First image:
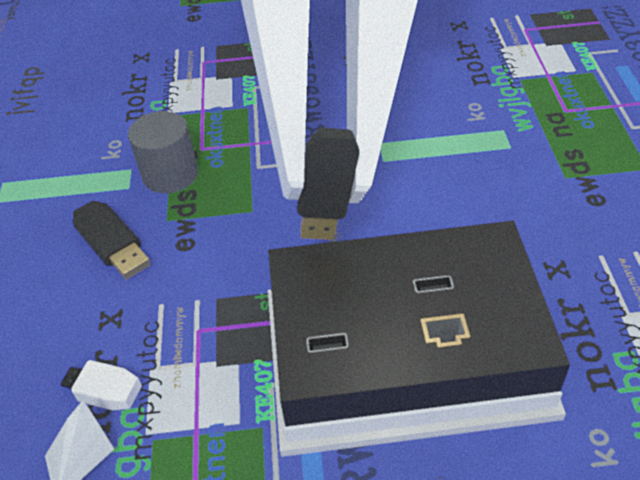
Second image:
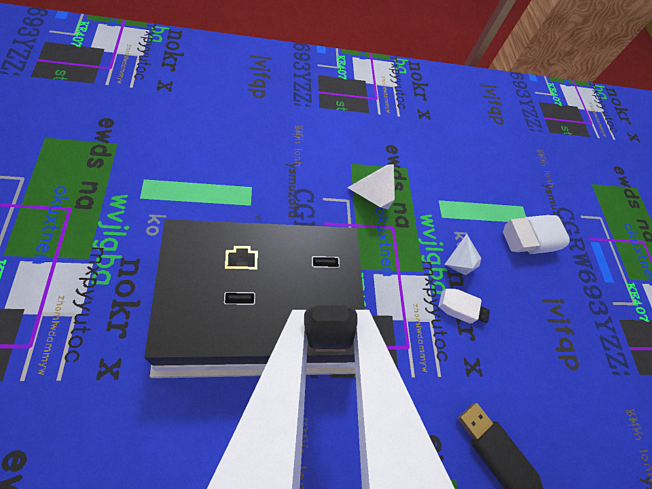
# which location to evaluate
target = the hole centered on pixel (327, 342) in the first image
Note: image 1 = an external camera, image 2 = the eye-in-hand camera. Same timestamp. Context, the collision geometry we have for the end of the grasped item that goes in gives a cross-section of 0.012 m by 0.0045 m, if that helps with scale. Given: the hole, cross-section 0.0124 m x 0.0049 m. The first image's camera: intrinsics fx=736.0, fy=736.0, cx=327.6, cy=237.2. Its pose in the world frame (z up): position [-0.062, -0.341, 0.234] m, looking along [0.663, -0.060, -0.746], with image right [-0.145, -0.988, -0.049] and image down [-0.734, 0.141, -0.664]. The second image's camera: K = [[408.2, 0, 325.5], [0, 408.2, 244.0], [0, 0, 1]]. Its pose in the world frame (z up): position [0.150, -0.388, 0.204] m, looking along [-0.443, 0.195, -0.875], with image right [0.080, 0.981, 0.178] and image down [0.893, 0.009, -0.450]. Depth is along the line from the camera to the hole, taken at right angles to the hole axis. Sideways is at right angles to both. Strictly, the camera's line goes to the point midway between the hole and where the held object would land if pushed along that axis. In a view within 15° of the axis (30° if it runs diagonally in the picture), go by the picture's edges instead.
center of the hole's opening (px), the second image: x=325, y=262
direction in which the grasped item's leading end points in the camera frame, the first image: [-0.14, 0.68, 0.72]
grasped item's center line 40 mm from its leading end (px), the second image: x=330, y=319
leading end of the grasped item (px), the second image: x=330, y=346
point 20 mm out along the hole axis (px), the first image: x=324, y=306
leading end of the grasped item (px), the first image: x=316, y=235
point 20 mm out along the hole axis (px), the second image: x=334, y=242
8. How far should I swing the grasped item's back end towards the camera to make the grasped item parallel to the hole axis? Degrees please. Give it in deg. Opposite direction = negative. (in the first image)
+1
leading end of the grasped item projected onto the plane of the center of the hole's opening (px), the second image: x=327, y=349
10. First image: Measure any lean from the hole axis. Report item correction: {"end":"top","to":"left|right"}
{"end":"top","to":"left"}
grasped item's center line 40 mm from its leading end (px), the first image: x=332, y=149
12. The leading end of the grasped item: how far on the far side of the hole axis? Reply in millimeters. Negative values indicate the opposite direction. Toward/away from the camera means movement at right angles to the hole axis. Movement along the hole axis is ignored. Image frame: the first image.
+41.2
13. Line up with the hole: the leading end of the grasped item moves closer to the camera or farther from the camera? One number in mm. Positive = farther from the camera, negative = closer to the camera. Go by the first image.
-41.2
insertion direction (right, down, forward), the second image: [-0.18, 0.45, 0.88]
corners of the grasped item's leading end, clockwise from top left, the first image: x=299, y=229, x=333, y=231, x=333, y=240, x=300, y=238
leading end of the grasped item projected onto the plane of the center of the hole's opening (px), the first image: x=318, y=247
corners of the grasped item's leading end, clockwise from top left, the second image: x=316, y=340, x=345, y=340, x=345, y=351, x=316, y=351
